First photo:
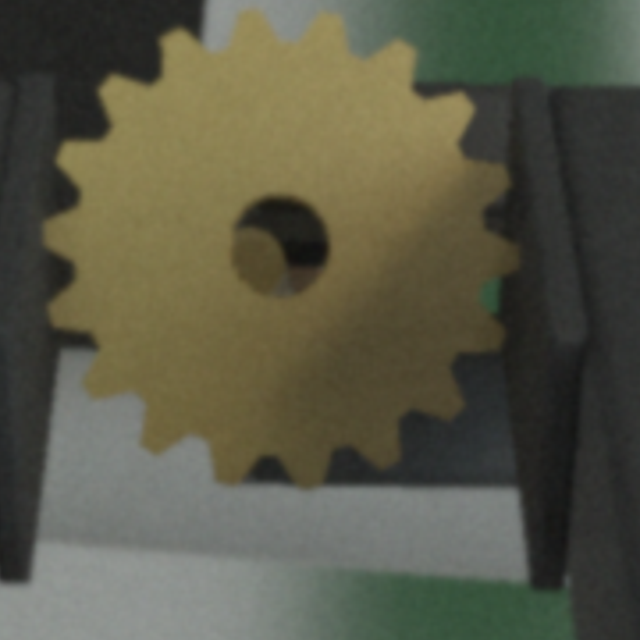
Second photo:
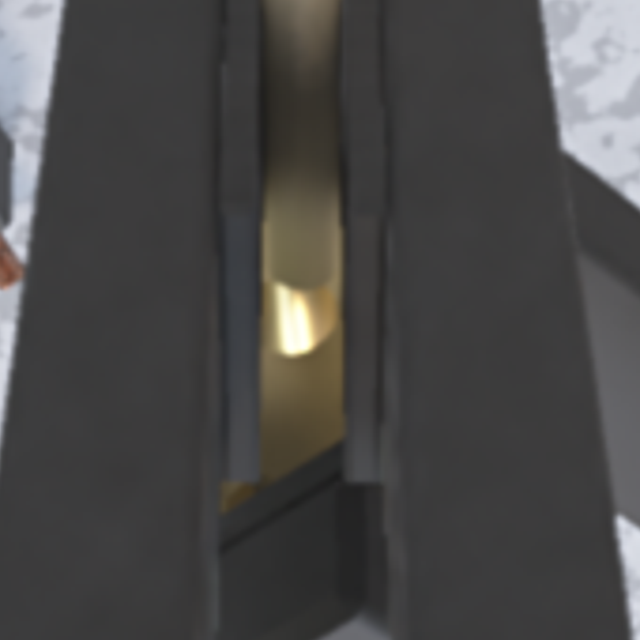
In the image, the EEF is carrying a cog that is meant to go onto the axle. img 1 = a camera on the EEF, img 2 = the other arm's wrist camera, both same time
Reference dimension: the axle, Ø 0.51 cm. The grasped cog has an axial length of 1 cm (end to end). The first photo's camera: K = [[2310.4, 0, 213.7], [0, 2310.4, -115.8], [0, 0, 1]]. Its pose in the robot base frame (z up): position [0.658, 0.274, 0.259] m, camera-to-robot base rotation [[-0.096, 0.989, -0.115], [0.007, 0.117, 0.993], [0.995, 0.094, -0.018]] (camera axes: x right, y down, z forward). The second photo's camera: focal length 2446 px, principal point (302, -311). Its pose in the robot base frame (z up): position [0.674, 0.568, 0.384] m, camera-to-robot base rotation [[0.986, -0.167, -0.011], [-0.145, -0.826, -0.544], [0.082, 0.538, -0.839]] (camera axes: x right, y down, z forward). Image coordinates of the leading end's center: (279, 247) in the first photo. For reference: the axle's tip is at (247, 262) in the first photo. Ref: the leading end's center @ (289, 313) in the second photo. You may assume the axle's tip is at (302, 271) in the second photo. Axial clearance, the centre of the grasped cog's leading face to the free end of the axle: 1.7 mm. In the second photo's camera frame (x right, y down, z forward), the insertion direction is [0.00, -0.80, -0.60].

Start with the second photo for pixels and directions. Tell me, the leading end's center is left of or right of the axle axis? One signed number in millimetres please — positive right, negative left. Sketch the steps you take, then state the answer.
Leading end at (289, 313), axle at (302, 271)
Gap along the axis ≈ 1.7 mm
Pushed straight on, it lands at (289, 298)
Its miss has a component of 13.1 px left
Scale that way ≈ 14.26 px/mm
Offset = 13.1 / 14.26 = 0.9 mm
Answer: -0.9
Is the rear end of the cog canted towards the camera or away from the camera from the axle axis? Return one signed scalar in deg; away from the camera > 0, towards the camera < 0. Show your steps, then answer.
Leading end at (289, 313)
10 mm back along its center line: (302, 406)
If it were straight, that would be at (289, 403)
The difference has a component of 3.6 px towards the camera
At about 11.46 px/mm, that's 3.6 / 11.46 = 0.3 mm
Its rear end leans asin(0.3 / 10) = 2° that way, so its leading end points away from the camera
Answer: -2
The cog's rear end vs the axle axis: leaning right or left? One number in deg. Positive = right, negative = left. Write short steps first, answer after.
Leading end at (289, 313)
10 mm back along its center line: (302, 406)
If it were straight, that would be at (289, 403)
The difference has a component of 13.0 px right
At about 13.79 px/mm, that's 13.0 / 13.79 = 0.9 mm
Its rear end leans asin(0.9 / 10) = 5° that way, so its leading end points left
Answer: 5
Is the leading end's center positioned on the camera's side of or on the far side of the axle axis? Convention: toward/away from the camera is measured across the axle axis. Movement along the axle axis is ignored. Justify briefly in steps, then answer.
Leading end at (289, 313), axle at (302, 271)
Gap along the axis ≈ 1.7 mm
Pushed straight on, it lands at (289, 298)
Its miss has a component of 26.2 px towards the camera
Scale that way ≈ 11.29 px/mm
Offset = 26.2 / 11.29 = 2.3 mm
Answer: camera's side
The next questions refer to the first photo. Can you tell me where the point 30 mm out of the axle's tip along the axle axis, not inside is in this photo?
(223, 210)
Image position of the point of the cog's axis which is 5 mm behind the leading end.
(279, 246)
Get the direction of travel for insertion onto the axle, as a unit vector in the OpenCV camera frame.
[0.06, 0.26, 0.96]
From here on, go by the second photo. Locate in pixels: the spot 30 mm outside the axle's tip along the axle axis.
(302, 526)
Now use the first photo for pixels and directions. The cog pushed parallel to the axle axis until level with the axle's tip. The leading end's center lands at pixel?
(280, 249)
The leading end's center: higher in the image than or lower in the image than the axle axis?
higher
